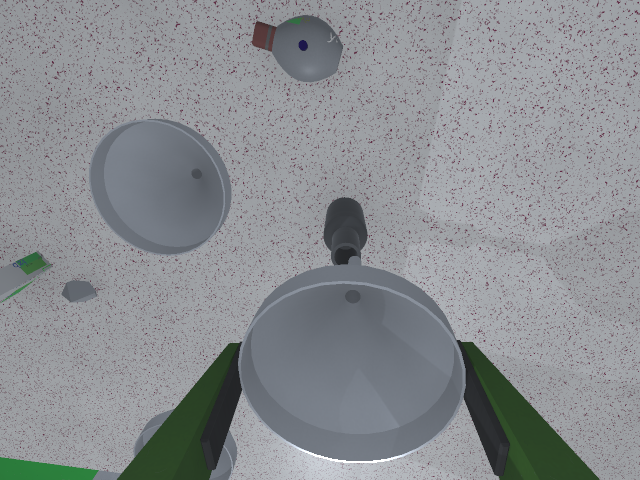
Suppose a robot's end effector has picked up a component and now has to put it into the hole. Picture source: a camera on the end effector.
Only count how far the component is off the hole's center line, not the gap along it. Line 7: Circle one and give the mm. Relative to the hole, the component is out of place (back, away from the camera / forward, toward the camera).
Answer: Back, away from the camera, 1 mm
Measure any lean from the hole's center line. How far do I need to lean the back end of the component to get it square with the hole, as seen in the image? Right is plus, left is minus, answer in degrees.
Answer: 3°
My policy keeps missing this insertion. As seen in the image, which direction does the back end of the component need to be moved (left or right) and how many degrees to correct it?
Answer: Right, 3 degrees
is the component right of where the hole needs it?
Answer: yes
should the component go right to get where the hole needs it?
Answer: no
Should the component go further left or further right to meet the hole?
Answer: left
